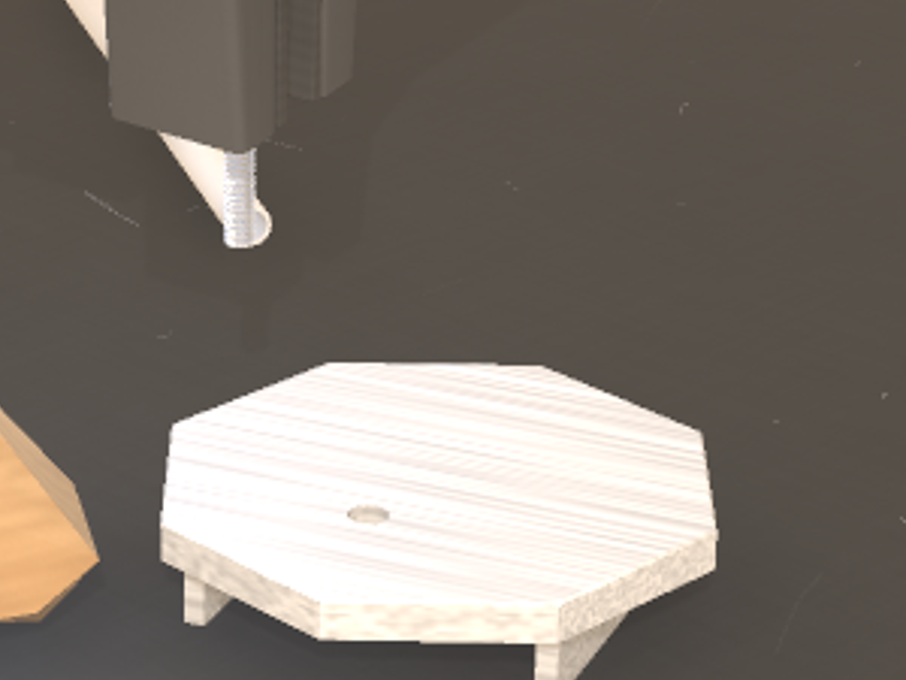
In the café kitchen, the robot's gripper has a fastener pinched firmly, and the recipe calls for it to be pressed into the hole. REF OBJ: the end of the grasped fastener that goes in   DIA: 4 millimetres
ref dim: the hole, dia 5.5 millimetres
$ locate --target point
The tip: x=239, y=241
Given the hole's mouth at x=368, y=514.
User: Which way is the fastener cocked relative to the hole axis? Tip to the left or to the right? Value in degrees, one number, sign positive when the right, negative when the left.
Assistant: -0.2

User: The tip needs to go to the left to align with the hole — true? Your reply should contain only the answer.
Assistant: No

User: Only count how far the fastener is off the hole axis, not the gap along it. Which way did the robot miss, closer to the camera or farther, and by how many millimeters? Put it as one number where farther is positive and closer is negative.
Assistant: +10.0 mm

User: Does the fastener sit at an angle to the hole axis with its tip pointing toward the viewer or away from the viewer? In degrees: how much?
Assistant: Away, 5.7°
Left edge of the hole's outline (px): x=347, y=514
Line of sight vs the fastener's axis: 61.4°
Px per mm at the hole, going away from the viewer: 3.4
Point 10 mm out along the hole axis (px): x=369, y=445
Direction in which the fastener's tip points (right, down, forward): [0.02, 0.84, 0.55]
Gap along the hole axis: 34.2 mm
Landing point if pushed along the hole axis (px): x=239, y=480
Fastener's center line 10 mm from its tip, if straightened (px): x=239, y=169
